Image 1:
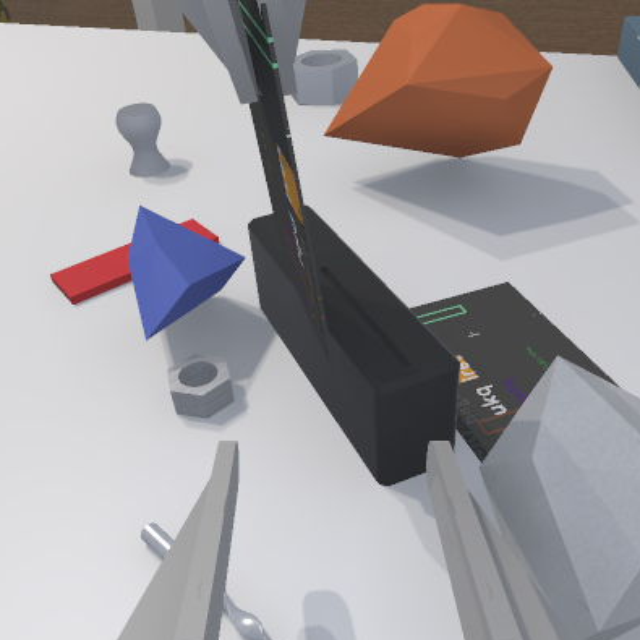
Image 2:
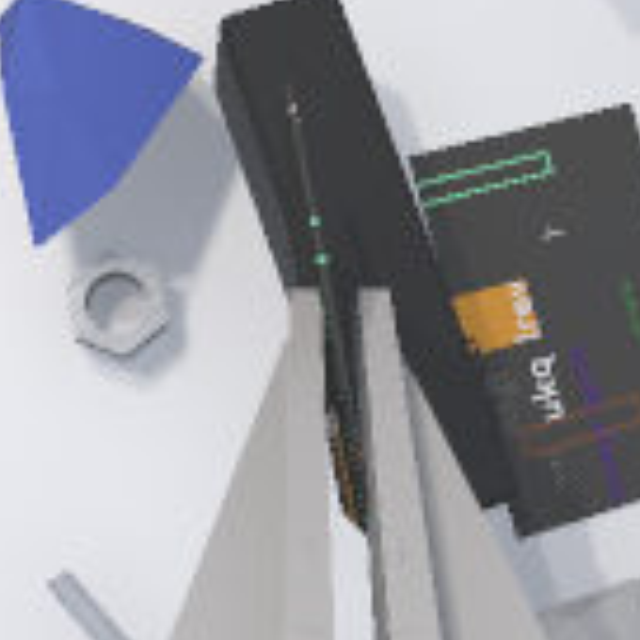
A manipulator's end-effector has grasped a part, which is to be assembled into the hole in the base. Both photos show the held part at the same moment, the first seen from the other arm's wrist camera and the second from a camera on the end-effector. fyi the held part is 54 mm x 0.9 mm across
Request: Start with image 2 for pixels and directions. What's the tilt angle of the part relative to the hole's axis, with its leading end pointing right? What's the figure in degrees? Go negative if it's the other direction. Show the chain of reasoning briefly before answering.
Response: Leading end at [315, 361]
50 mm back along its center line: [322, 336]
If it were straight, that would be at [352, 325]
The difference has a component of 29.3 px left
At about 7.08 px/mm, that's 29.3 / 7.08 = 4.1 mm
Its back end leans asin(4.1 / 50) = 5° that way, so its leading end points right
Final answer: 5
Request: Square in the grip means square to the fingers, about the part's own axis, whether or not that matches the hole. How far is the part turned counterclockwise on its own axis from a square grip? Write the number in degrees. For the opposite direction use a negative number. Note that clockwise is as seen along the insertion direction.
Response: 11
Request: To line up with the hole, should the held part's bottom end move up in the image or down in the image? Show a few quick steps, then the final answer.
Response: Leading end at [315, 361], hole at [396, 353]
Gap along the axis ≈ 3.6 mm
Pushed straight in, it lands at [313, 363]
Its miss has a component of 10.5 px down in the image
Scale that way ≈ 5.46 px/mm
Offset = 10.5 / 5.46 = 1.9 mm
Final answer: Up
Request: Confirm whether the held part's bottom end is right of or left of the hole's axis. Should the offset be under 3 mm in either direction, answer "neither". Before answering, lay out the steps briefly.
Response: Leading end at [315, 361], hole at [396, 353]
Gap along the axis ≈ 3.6 mm
Pushed straight in, it lands at [313, 363]
Its miss has a component of 83.5 px left
Scale that way ≈ 5.45 px/mm
Offset = 83.5 / 5.45 = 15.3 mm
Final answer: Left
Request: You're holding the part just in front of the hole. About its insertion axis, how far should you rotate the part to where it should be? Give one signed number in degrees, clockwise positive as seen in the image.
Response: -8°
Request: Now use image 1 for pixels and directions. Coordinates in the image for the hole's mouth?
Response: [361, 312]
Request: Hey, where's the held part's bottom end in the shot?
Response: [307, 310]
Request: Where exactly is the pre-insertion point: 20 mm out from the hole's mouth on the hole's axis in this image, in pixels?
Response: [358, 250]
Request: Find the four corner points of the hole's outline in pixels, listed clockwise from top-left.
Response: [319, 268], [326, 266], [411, 364], [404, 367]
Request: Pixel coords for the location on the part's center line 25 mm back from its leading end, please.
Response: [291, 233]
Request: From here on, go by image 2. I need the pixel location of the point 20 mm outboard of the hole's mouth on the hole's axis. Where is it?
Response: [416, 340]
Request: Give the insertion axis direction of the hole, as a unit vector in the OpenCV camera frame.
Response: [-0.08, 0.22, 0.97]
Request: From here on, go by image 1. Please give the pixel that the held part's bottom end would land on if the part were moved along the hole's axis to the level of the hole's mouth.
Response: [308, 321]
